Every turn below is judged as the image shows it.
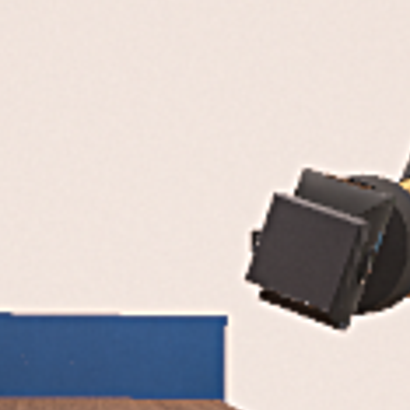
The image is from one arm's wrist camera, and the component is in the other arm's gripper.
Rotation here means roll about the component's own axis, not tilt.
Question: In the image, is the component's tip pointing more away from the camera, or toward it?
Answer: toward

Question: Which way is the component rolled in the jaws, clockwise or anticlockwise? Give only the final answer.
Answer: clockwise
